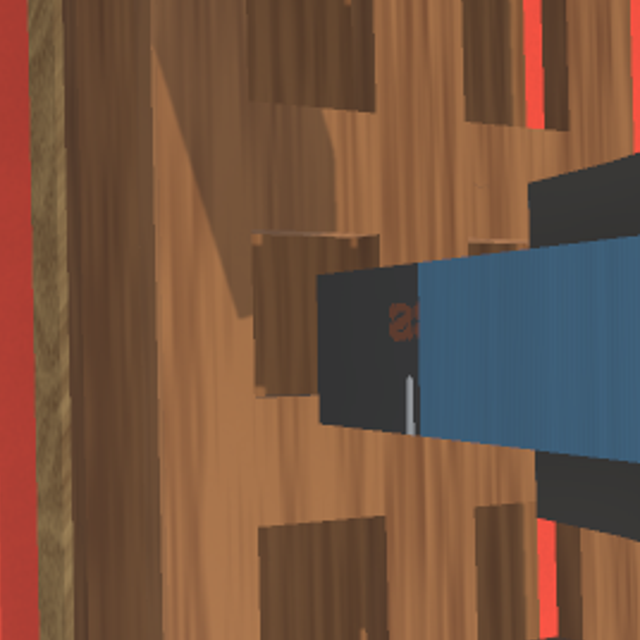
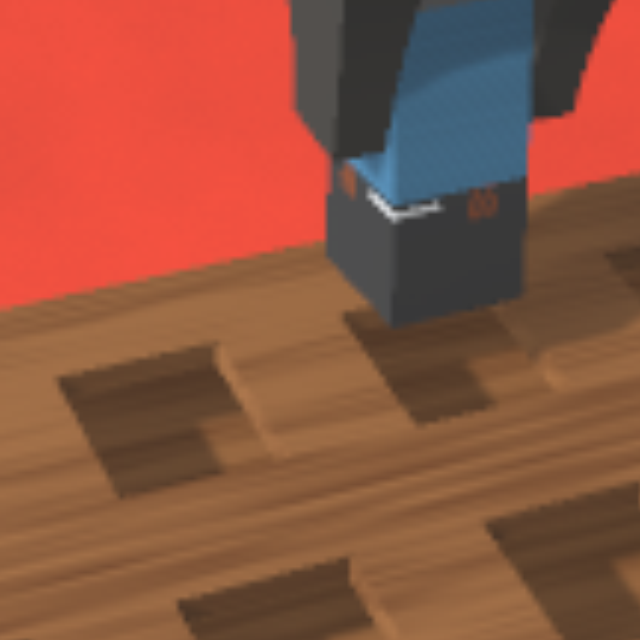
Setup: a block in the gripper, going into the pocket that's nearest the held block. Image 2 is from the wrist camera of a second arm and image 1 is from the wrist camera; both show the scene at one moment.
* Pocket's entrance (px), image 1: [318, 313]
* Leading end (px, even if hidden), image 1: [380, 348]
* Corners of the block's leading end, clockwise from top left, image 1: [318, 280], [440, 280], [442, 415], [319, 418]
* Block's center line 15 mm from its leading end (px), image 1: [503, 348]
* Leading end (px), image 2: [424, 281]
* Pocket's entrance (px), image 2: [454, 350]
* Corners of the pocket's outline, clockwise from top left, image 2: [338, 313], [490, 279], [574, 388], [416, 426]
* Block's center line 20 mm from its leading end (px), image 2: [427, 105]
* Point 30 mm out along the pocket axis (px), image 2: [490, 116]
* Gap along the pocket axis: 9.2 mm
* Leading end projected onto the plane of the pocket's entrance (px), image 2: [414, 350]
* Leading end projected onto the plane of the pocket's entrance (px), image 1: [310, 350]
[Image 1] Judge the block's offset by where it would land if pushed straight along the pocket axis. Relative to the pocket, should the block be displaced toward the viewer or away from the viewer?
Away from the viewer
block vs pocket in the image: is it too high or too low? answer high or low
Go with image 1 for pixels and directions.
low
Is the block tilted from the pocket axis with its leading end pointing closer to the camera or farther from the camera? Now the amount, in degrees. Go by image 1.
10° farther
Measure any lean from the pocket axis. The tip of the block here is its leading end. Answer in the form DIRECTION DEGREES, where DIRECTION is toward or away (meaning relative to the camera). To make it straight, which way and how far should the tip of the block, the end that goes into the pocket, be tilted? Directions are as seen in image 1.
toward 10
